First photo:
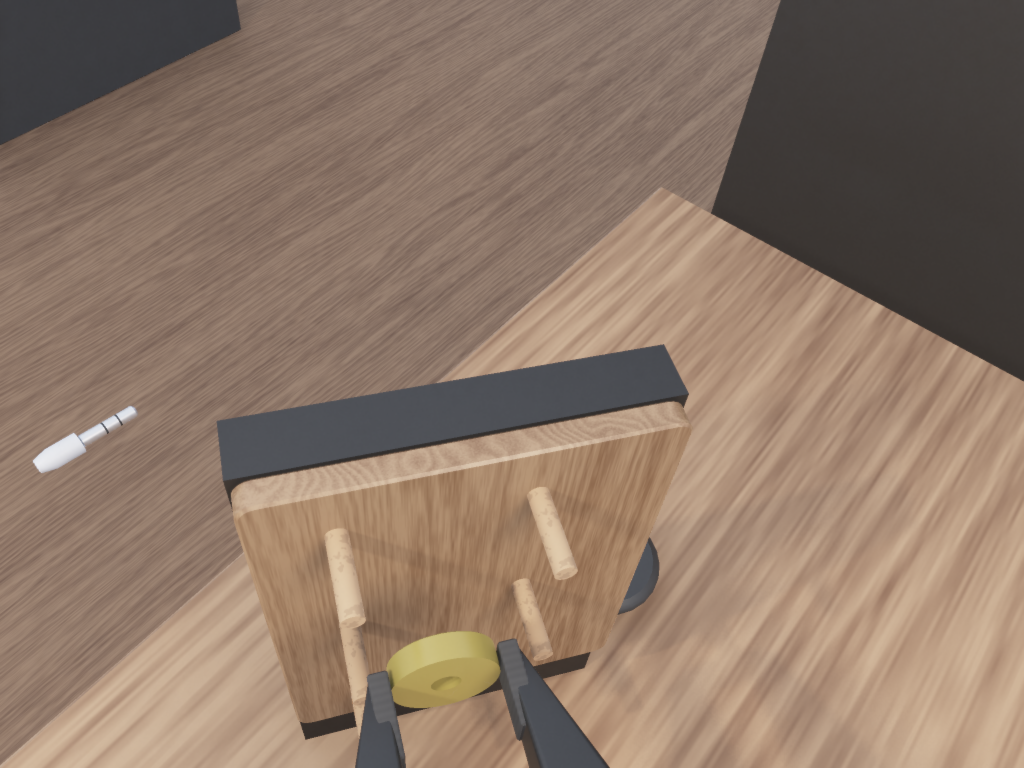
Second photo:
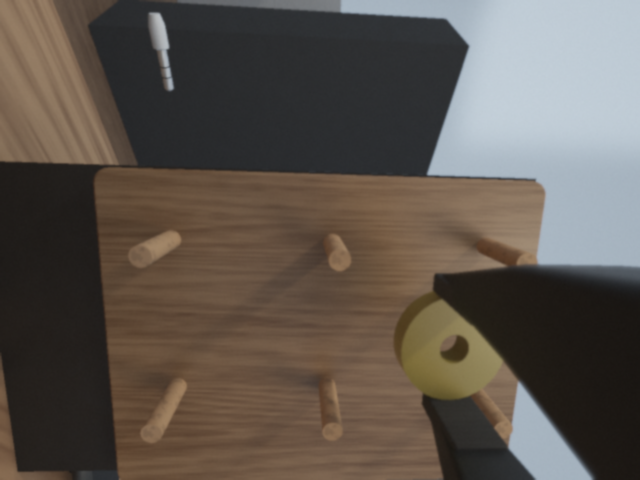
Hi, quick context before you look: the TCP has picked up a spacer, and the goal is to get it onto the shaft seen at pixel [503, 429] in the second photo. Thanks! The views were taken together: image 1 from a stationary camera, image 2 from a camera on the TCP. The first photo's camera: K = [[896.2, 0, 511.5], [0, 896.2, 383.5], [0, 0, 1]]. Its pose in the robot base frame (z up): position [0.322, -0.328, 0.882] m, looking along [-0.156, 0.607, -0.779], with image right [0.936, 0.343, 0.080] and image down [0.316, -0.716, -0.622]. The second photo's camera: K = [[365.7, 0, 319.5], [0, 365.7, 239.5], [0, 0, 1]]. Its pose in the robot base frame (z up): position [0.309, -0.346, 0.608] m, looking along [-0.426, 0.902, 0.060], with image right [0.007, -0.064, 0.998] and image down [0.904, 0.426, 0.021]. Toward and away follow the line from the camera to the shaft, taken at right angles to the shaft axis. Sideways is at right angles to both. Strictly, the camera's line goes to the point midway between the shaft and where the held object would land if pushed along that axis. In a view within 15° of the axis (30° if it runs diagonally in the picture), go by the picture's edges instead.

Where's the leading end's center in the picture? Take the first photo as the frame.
(440,657)

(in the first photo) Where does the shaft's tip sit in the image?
(566,573)

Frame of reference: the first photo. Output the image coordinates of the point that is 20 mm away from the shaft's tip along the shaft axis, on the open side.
(591,646)

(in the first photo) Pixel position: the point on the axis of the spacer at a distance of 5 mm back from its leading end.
(444,674)

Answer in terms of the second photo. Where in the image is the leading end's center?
(442,337)

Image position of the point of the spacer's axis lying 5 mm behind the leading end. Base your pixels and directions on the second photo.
(450,345)

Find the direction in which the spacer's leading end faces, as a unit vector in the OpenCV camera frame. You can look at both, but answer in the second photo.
[-0.10, -0.15, 0.98]

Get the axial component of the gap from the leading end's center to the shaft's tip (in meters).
0.0041 m

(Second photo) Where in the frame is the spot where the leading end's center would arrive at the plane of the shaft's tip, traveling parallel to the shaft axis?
(437,331)

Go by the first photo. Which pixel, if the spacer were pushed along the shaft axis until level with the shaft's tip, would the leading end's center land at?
(437,642)

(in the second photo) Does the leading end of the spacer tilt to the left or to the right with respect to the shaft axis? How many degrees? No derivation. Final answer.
Left, 3 degrees

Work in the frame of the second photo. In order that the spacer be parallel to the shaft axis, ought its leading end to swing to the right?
Yes

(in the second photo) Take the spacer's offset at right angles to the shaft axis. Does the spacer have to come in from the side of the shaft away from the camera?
No

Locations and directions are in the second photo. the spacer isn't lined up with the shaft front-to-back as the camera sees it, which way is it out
forward, toward the camera

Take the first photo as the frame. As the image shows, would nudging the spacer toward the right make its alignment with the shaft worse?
No

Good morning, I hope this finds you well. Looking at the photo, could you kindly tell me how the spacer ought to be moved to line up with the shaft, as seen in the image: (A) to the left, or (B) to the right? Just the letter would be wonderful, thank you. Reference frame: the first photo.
B
